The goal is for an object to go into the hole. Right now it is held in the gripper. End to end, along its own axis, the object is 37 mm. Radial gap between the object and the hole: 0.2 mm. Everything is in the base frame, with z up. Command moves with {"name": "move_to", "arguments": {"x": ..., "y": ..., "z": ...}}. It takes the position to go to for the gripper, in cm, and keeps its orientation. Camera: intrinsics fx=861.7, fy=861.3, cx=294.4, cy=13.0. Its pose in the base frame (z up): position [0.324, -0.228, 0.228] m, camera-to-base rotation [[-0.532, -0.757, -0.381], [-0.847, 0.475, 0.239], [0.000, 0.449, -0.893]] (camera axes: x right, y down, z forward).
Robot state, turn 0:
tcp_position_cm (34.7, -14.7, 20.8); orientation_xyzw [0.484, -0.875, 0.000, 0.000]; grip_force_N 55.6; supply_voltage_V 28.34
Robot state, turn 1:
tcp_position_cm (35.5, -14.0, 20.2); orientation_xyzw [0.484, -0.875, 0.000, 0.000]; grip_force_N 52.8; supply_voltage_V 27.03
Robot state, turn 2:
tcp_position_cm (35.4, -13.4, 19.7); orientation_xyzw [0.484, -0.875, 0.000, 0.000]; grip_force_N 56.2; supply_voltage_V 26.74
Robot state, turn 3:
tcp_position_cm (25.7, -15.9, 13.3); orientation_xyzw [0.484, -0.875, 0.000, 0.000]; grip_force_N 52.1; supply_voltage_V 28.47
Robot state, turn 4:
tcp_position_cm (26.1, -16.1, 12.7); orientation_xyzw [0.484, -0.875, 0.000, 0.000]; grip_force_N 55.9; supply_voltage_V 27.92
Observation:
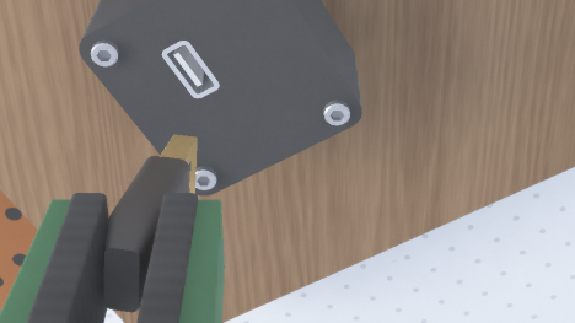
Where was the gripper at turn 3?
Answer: (25.7, -15.9, 13.3)

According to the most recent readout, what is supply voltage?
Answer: 27.92 V

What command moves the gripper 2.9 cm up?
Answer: {"name": "move_to", "arguments": {"x": 26.1, "y": -16.1, "z": 15.6}}

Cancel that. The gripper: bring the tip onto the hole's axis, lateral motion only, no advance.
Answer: {"name": "move_to", "arguments": {"x": 26.0, "y": -15.7, "z": 12.7}}
